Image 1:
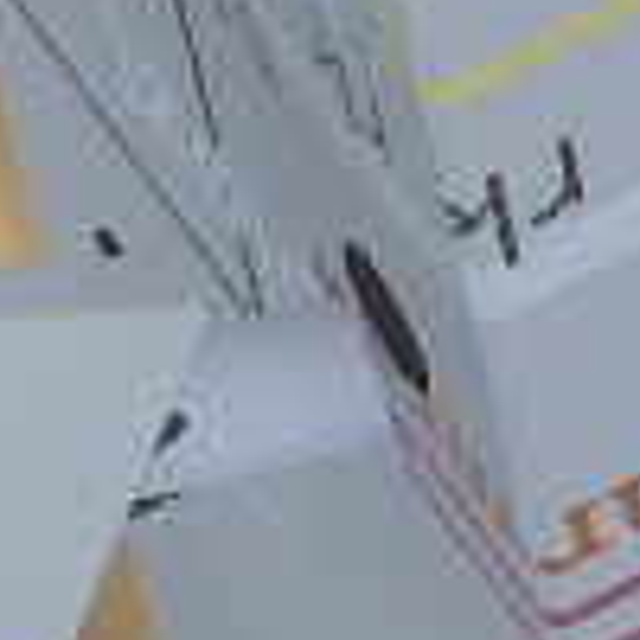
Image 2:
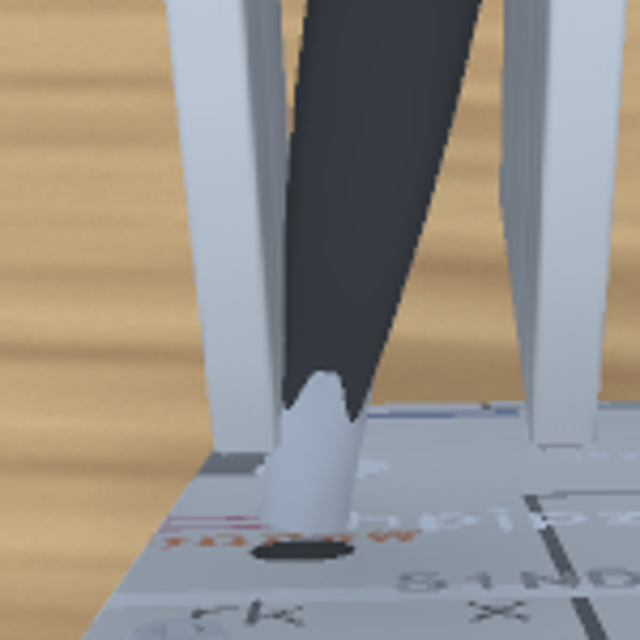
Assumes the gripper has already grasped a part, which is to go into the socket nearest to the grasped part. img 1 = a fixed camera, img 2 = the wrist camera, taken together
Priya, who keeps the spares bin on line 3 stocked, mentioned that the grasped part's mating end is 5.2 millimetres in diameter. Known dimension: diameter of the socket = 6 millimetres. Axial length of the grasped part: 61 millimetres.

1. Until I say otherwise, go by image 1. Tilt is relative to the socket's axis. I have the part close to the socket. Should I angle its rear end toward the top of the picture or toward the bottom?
Bottom
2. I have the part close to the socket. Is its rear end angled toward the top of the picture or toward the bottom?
Top
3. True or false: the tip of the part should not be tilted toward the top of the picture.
False
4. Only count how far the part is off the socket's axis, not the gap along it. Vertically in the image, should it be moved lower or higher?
Higher
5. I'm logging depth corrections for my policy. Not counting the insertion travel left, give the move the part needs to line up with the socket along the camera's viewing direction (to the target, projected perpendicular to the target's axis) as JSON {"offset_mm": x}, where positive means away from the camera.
{"offset_mm": -1}
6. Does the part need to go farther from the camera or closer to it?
Closer to the camera, by 1 mm.
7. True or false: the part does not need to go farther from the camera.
True
